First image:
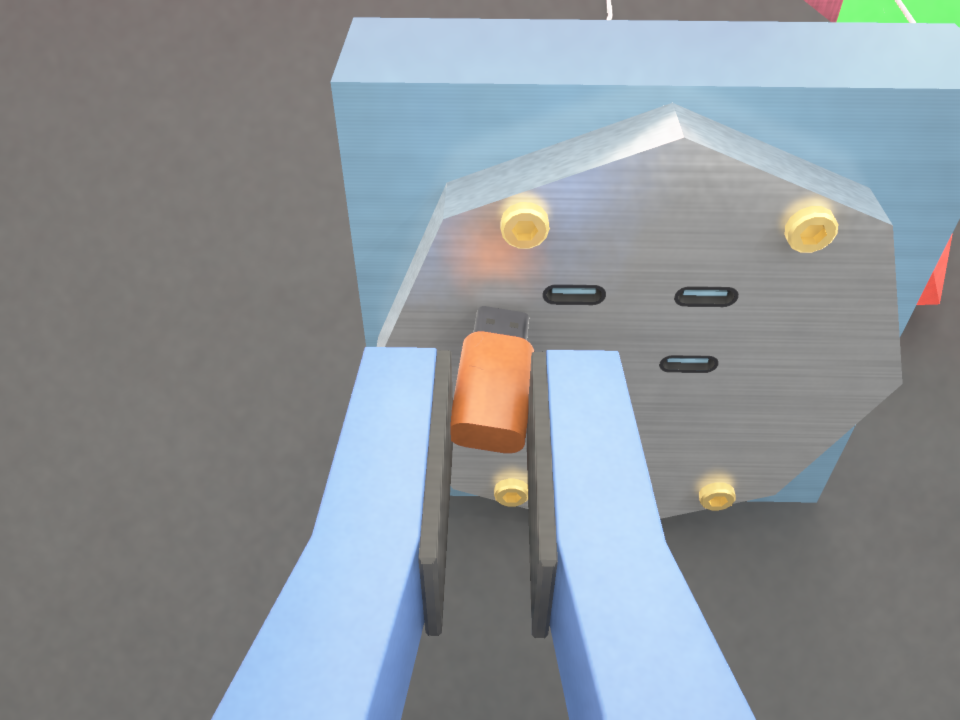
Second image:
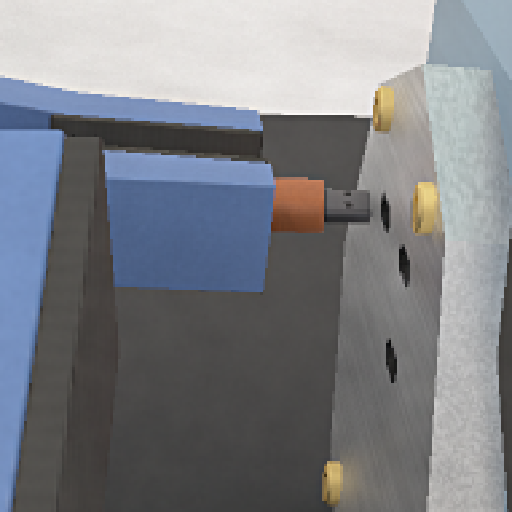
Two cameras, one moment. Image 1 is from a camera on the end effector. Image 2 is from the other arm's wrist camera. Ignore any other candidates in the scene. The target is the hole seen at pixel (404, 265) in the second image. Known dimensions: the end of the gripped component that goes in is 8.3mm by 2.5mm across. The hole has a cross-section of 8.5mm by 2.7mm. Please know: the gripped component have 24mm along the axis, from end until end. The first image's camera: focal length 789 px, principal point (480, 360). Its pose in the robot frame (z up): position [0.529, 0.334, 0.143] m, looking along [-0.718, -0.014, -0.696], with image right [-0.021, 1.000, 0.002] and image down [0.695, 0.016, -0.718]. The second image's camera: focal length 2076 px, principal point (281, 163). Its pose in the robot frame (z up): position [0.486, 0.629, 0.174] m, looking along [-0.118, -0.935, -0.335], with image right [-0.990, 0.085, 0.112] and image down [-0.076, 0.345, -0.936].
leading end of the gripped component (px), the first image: (503, 313)
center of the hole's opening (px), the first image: (706, 296)
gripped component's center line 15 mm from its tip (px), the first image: (493, 387)
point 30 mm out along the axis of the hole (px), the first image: (750, 447)
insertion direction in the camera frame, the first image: [0.02, -0.70, 0.72]
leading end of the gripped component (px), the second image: (369, 207)
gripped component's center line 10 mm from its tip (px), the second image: (304, 205)
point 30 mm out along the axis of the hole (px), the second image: (189, 250)
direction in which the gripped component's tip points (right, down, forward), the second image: [1.00, 0.03, 0.00]
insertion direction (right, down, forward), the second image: [0.99, 0.08, 0.12]
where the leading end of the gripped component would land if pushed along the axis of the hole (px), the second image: (373, 207)
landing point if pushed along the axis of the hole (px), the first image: (503, 311)
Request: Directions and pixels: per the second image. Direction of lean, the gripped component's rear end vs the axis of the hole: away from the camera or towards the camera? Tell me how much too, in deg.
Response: 7° away
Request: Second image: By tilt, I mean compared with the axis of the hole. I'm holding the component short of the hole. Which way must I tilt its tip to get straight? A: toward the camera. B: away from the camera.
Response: B
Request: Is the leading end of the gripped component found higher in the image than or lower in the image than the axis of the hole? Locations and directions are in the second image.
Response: higher
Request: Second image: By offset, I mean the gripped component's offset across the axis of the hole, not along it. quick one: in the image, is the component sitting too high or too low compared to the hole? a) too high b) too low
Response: a
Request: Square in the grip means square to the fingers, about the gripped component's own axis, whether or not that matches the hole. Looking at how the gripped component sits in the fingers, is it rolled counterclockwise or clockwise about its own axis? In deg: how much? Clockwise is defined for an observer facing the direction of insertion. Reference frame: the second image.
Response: 6° clockwise
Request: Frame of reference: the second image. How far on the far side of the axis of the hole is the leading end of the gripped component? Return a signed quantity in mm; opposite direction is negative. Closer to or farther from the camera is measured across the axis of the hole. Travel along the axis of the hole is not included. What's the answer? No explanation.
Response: +30.3
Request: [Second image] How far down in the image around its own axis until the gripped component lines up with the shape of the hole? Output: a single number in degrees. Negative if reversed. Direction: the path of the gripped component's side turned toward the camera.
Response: -7
